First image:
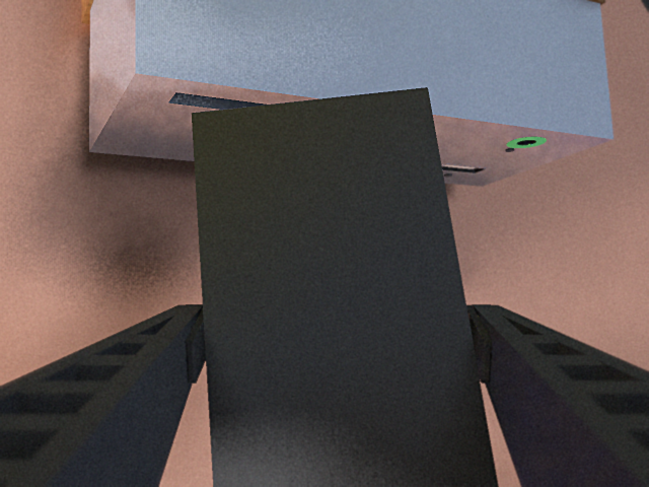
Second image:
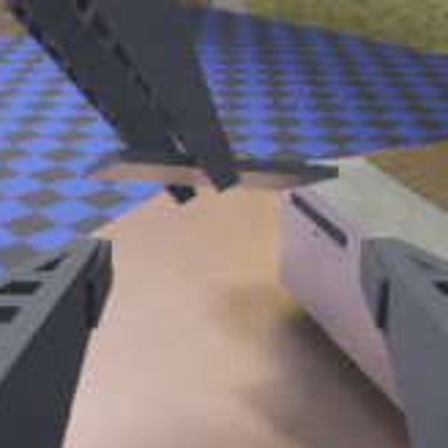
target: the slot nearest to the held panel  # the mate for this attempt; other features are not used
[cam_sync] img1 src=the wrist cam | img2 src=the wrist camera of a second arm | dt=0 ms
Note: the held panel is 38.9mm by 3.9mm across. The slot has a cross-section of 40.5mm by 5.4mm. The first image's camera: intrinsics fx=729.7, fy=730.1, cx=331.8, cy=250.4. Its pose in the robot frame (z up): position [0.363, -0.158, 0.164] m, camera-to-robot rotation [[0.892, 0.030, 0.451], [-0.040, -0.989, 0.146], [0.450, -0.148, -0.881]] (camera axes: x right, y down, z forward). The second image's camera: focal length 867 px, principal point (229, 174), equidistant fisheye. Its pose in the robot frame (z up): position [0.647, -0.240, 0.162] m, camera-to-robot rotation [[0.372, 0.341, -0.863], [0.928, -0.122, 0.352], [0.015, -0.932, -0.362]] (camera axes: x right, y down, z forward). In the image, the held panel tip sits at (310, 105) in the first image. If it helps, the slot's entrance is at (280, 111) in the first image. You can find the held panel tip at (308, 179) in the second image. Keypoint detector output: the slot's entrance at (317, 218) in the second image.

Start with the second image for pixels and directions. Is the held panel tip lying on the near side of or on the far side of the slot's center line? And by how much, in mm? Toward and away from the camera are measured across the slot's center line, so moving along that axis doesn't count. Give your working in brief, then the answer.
The second image: leading end at (308, 179), slot at (317, 218)
The first image: leading end at (310, 105), slot at (280, 111)
Let g be the gap along the axis, d the offset away from the second image's camera, and s the offset downward in the second image
s ≈ -13.2 mm
In the second image it looks 0.8 mm out along the axis: 0.9 g + 0.44 d + 0.01 s = 0.8
In the first image it looks 5.0 mm across the axis (right is positive): -1.0 d + 0.03 s = 5.0
Solving: g = 3.7 mm, d = -5.4 mm
Answer: Near side, 5.4 mm

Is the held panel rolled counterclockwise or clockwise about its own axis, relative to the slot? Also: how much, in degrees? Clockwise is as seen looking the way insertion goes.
Counterclockwise, 27°

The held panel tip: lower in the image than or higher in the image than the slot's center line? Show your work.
Leading end at (308, 179), slot at (317, 218)
Gap along the axis ≈ 3.7 mm
Pushed straight in, it lands at (318, 177)
Its miss has a component of 39.9 px toward the top of the picture
Scale that way ≈ 3.02 px/mm
Offset = 39.9 / 3.02 = 13.2 mm
Answer: Higher

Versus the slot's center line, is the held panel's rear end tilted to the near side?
Yes

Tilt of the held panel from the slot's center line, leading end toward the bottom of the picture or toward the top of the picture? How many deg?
Down, 10°

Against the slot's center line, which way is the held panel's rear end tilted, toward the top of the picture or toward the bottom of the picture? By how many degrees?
Up, 10°
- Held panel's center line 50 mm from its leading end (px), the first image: (346, 409)
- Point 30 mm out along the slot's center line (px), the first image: (285, 272)
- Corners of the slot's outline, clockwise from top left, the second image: (291, 189), (347, 235), (345, 250), (290, 203)
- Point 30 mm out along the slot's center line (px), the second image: (234, 231)
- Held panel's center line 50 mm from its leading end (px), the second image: (164, 169)
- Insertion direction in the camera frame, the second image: [0.93, -0.12, 0.35]
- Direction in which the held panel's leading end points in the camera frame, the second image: [0.91, 0.06, 0.40]
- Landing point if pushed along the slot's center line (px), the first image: (309, 83)
